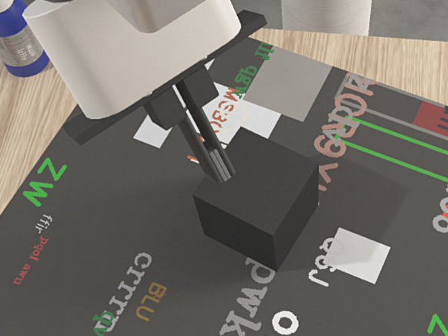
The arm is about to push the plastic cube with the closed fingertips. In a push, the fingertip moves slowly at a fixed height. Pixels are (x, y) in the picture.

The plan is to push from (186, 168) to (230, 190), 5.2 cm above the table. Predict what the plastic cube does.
It slides, and turns counterclockwise by about 10° (seen from above).
